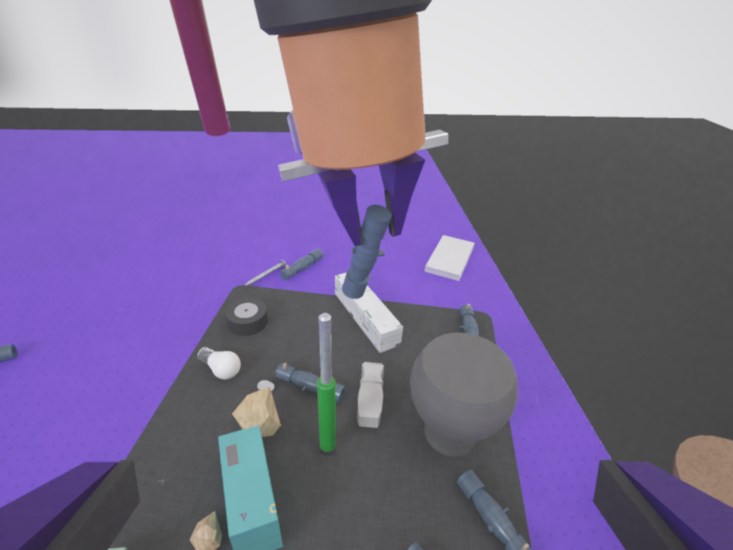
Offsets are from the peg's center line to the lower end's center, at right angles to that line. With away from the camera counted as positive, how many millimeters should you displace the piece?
-19.7 mm
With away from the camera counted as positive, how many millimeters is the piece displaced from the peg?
19.7 mm
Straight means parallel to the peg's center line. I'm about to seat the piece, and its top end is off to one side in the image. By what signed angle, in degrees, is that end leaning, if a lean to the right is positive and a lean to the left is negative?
11°
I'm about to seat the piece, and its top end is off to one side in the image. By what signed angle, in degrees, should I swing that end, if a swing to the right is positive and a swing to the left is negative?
-11°
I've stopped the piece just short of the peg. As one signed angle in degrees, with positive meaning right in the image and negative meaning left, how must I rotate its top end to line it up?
-11°
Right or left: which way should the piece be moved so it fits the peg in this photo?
left
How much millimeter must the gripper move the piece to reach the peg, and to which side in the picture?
17.9 mm to the left
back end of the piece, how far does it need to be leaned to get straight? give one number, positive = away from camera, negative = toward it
+12°
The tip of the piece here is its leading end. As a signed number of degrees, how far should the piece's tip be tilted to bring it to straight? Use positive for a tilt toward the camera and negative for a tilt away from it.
+12°
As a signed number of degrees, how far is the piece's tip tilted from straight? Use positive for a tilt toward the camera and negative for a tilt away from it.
-12°
